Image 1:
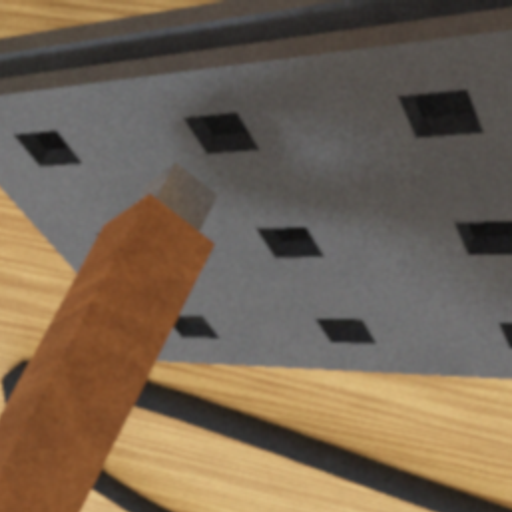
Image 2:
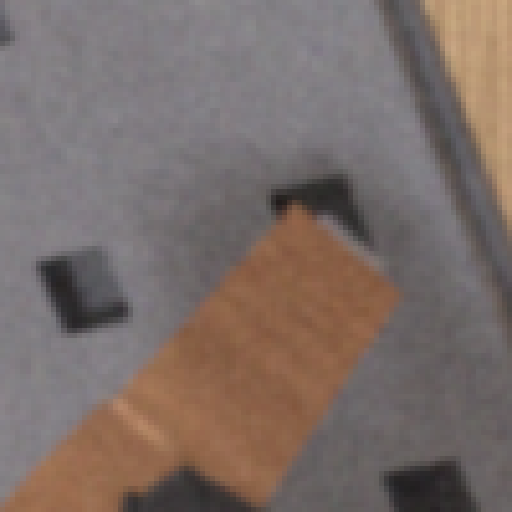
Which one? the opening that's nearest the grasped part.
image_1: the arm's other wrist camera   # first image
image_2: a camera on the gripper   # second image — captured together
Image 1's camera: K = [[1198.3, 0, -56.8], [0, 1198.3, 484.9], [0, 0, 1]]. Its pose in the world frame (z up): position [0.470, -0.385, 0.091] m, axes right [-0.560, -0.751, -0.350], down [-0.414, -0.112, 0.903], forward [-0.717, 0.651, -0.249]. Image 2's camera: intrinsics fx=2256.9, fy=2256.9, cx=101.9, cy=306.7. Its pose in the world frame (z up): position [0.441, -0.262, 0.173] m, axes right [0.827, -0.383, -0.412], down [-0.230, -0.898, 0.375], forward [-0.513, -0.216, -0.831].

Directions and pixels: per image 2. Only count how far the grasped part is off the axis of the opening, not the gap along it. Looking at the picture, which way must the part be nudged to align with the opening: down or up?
Down

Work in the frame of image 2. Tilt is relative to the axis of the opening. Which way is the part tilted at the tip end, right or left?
Left

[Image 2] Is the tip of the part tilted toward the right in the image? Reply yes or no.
no

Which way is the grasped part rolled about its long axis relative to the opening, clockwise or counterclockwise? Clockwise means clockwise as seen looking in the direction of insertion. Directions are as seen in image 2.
Counterclockwise

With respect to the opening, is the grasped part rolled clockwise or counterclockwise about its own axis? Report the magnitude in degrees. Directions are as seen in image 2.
Counterclockwise, 31°
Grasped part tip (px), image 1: [182, 188]
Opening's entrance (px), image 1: [221, 133]
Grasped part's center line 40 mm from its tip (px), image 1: [42, 455]
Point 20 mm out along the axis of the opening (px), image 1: [174, 266]
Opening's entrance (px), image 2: [320, 223]
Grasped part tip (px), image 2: [331, 267]
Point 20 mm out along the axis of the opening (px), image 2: [238, 309]
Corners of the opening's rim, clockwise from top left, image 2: [266, 194], [343, 171], [375, 252], [298, 273]
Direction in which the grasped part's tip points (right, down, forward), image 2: [0.31, -0.30, 0.90]
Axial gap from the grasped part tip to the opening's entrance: 12 mm
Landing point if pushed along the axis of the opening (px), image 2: [377, 216]
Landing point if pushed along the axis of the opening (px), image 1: [210, 107]
